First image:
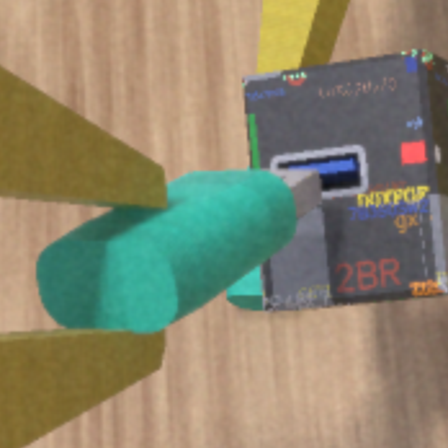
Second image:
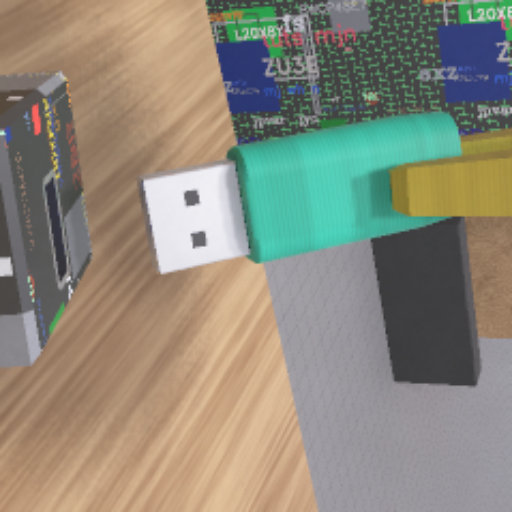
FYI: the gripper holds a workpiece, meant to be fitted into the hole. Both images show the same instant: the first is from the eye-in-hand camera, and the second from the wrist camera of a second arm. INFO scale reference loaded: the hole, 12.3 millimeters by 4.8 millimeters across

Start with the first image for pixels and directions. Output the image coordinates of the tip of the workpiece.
[276, 186]
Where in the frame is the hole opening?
[319, 174]
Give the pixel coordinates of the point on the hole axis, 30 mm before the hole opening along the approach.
[198, 152]
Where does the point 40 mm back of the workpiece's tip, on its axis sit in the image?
[113, 282]
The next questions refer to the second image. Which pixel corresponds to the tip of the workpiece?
[147, 225]
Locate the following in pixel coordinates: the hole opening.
[56, 229]
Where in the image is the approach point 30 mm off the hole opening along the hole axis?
[303, 212]
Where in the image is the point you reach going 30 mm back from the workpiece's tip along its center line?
[370, 179]
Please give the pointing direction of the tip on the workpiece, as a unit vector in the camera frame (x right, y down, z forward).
[-0.94, 0.20, -0.27]
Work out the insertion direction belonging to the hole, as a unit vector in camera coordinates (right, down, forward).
[-1.00, 0.07, 0.00]
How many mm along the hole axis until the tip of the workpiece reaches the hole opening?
11 mm
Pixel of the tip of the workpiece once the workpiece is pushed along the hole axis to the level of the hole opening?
[61, 231]
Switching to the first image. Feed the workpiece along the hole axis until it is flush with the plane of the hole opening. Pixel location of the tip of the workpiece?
[314, 192]
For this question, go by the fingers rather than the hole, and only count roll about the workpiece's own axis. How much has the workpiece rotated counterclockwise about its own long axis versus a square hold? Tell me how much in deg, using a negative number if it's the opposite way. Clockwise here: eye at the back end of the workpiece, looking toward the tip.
+1
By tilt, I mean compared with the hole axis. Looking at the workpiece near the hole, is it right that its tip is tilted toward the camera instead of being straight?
No
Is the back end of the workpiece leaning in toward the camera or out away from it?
toward
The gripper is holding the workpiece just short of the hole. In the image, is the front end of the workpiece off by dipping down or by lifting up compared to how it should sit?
up
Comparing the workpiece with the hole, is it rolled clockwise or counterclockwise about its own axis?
Clockwise
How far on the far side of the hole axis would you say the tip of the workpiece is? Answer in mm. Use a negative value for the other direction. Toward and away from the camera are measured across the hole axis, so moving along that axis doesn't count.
0
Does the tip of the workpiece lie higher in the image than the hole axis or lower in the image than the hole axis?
Lower
